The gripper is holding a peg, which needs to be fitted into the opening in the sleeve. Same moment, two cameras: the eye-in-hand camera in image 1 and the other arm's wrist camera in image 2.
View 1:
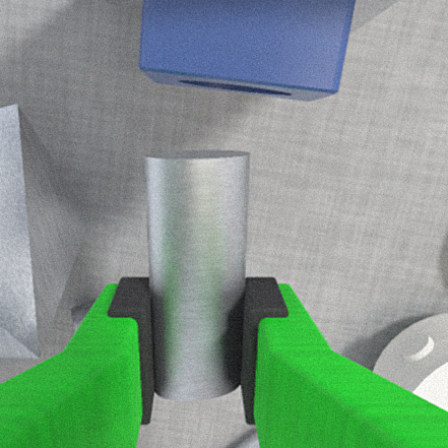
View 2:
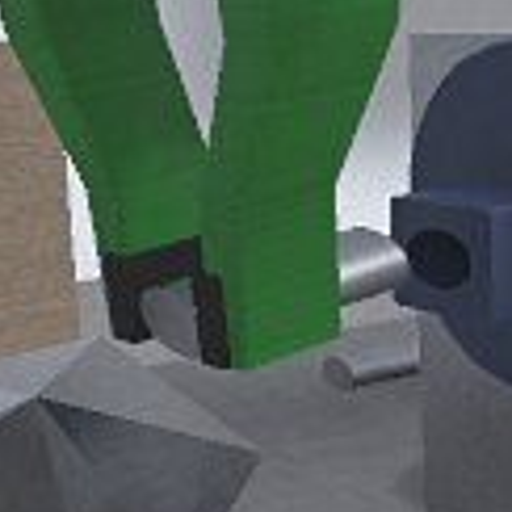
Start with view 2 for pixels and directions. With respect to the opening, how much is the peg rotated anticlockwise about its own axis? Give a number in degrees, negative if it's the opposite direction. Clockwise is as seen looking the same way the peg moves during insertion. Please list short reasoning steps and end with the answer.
Across its leading end, its midline runs from [373, 283] to [377, 231]
Matched to the opening, that would run from [378, 284] to [372, 229]
So it's rolled about 15° clockwise
Answer: -15
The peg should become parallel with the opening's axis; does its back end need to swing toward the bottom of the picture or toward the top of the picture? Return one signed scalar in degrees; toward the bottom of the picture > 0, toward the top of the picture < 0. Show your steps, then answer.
Leading end at [375, 257]
30 mm back along its center line: [237, 301]
If it were straight, that would be at [224, 283]
The difference has a component of 20.9 px toward the bottom of the picture
At about 6.35 px/mm, that's 20.9 / 6.35 = 3.3 mm
Its back end leans asin(3.3 / 30) = 6° that way, so its leading end points toward the top of the picture
Answer: -6
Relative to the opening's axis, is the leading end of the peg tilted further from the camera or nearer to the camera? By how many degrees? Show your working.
If it were straight, the peg would be seen about 54° from end-on
It's seen about 49° from end-on
Its back end leans 54 - 49 = 5° nearer to the camera, so its leading end points further from the camera
Answer: 5° further
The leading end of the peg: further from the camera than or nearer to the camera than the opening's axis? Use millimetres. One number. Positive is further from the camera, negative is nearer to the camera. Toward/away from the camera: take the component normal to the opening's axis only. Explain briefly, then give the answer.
View 2: leading end at [375, 257], opening at [437, 259]
View 1: leading end at [198, 154], opening at [235, 87]
Let g be the gap along the axis, d the offset away from view 2's camera, and s the offset downward in view 2
s ≈ -2.1 mm
In view 2 it looks 10.5 mm out along the axis: 0.78 g + 0.62 d = 10.5
In view 1 it looks -4.4 mm across the axis (right is positive): -0.98 d + 0.19 s = -4.4
Solving: g = 10.2 mm, d = 4.1 mm
Answer: +4.1
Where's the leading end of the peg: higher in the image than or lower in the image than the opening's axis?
higher
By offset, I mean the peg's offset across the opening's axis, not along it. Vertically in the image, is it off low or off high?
High
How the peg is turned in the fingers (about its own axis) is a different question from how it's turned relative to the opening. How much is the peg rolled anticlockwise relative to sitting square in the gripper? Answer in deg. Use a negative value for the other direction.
-13
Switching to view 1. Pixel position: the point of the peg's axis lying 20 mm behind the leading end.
[198, 274]
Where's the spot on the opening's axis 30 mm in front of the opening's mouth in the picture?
[211, 277]
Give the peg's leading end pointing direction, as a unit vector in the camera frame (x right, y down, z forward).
[0.00, -0.92, -0.40]
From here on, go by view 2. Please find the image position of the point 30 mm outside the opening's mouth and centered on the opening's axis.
[293, 284]
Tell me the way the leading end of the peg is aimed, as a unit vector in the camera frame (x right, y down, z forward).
[0.69, -0.25, 0.68]
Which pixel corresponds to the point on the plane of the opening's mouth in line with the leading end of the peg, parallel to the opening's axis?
[421, 249]
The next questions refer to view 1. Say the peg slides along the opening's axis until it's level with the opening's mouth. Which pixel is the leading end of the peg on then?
[205, 83]
